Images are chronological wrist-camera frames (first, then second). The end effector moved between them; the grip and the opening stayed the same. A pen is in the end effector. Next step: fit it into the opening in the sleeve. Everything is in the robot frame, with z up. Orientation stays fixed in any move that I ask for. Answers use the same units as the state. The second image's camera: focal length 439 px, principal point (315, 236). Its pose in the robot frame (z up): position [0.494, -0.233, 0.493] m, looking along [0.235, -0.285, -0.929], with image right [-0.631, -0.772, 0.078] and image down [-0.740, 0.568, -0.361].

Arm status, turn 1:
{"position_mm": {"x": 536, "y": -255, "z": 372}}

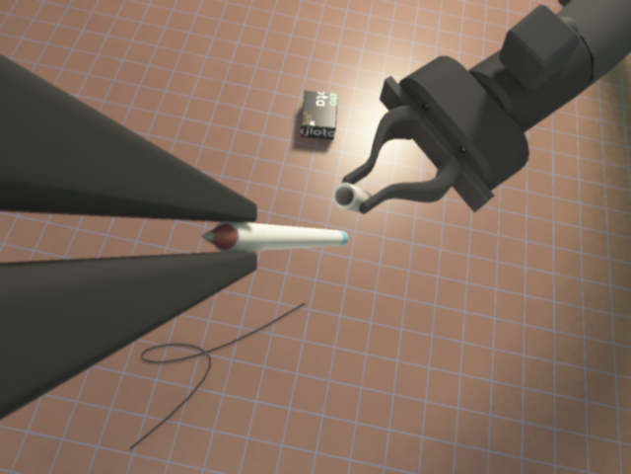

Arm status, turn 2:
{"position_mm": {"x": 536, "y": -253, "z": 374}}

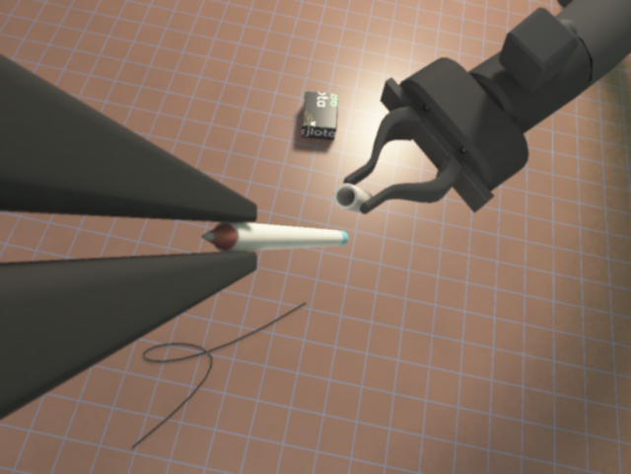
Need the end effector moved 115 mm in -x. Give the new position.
{"x": 421, "y": -253, "z": 374}

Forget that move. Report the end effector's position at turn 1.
{"x": 536, "y": -255, "z": 372}
